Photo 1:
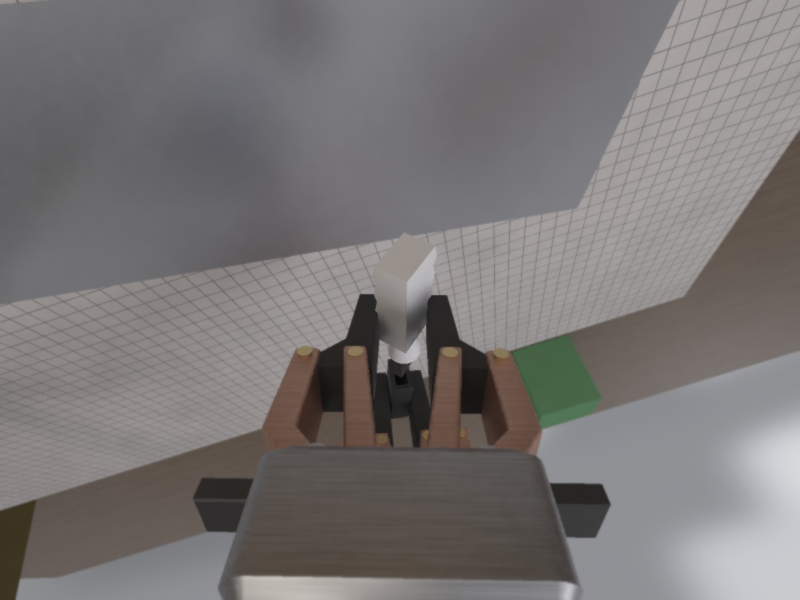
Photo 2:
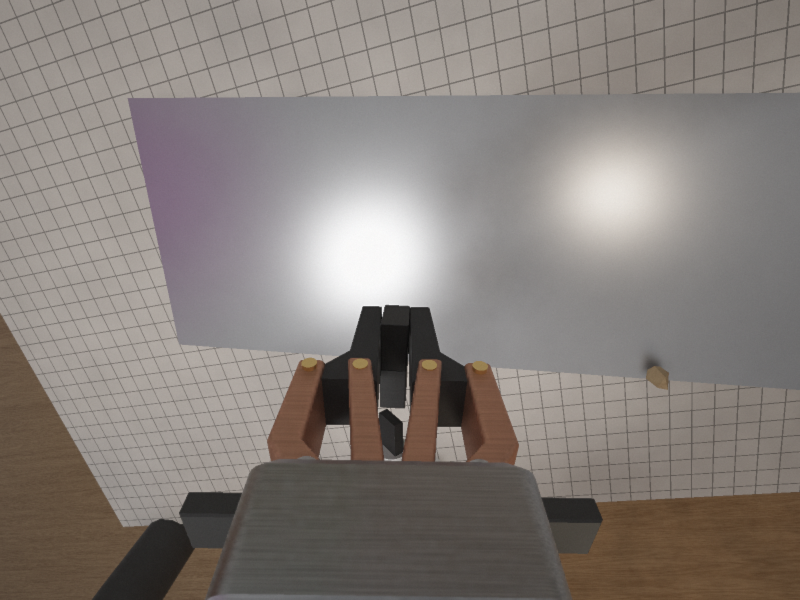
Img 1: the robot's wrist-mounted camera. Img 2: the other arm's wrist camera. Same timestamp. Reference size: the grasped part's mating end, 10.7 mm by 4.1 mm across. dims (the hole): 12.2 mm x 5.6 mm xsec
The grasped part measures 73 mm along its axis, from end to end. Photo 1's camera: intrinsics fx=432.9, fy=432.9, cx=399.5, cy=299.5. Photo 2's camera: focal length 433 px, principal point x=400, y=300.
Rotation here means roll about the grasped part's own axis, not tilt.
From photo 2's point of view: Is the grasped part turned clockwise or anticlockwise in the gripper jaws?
anticlockwise

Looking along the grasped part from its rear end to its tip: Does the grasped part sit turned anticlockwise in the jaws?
no

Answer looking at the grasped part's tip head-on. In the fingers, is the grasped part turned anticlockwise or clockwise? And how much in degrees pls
anticlockwise, 31°
